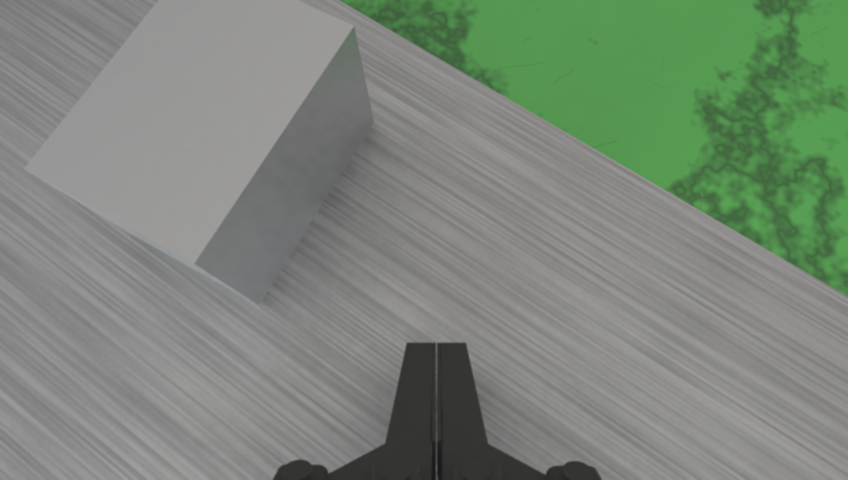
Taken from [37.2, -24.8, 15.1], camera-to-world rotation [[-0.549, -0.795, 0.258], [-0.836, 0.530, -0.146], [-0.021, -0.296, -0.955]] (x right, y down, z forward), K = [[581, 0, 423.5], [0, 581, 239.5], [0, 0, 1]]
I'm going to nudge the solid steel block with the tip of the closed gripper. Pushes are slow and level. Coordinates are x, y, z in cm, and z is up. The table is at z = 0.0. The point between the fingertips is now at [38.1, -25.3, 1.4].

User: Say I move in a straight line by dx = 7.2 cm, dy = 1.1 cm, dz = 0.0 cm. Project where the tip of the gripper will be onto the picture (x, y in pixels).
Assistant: [247, 156]

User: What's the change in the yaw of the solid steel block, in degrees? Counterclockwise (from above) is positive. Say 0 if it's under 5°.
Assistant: 0

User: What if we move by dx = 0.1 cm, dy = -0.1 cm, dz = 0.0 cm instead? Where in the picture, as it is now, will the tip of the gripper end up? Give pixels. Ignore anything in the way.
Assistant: [436, 366]

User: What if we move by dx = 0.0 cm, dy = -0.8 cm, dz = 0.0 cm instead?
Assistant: [466, 351]

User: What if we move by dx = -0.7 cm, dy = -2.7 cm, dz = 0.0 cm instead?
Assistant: [548, 334]
